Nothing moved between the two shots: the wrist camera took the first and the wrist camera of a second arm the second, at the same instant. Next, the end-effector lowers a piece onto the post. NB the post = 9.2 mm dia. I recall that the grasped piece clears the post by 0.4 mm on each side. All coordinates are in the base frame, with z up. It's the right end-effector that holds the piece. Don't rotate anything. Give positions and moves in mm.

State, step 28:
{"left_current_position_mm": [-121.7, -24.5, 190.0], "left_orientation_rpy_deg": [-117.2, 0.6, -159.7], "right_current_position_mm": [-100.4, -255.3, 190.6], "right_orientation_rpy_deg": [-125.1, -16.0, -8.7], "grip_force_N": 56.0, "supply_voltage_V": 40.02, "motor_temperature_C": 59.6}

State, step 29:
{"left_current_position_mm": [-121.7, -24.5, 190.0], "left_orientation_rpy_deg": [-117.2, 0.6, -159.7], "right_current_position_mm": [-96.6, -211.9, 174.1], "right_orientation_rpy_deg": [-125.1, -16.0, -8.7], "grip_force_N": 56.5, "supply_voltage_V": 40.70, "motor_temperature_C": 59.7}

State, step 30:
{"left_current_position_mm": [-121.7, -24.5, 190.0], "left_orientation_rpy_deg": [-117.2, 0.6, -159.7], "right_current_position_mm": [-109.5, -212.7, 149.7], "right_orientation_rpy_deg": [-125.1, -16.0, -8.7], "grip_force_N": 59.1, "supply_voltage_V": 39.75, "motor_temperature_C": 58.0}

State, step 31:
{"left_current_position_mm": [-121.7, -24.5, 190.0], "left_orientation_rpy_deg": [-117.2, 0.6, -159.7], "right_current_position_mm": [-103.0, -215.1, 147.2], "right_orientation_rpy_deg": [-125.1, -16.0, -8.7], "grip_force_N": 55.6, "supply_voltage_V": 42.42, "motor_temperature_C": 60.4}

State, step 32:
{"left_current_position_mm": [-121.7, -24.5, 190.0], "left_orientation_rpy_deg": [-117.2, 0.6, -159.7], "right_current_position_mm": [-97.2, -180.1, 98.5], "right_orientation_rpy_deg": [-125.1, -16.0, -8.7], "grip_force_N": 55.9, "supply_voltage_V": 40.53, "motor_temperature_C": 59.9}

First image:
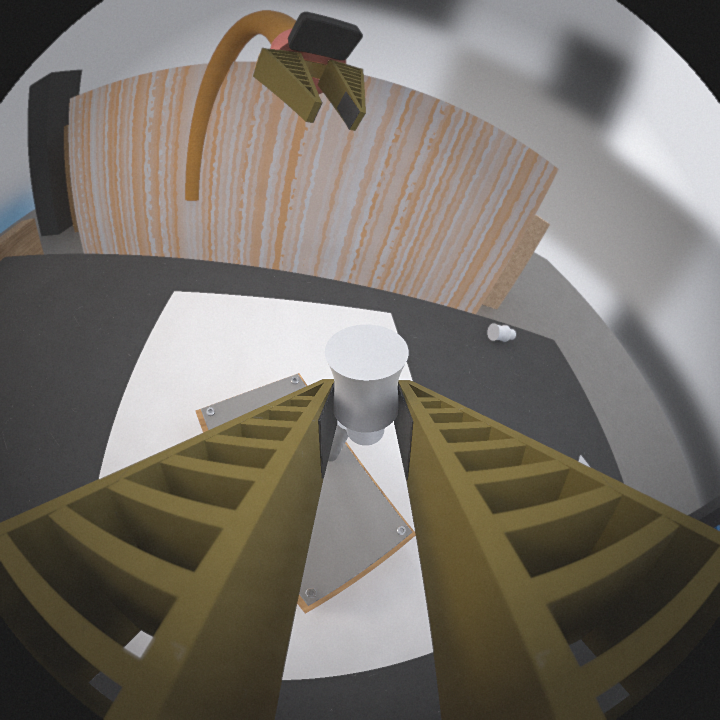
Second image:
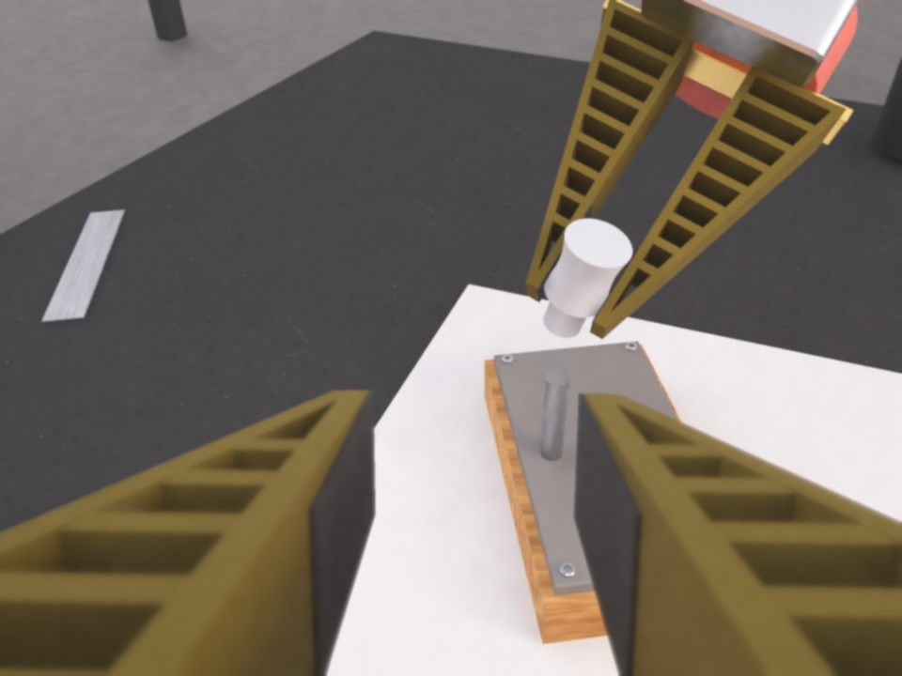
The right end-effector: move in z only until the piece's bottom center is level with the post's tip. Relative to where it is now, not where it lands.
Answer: [0.0, 0.0, -15.9]
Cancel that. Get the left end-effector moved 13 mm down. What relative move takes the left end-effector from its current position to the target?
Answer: [0.0, 0.0, -13.0]
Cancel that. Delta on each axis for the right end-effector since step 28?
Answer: [3.2, 75.2, -92.1]
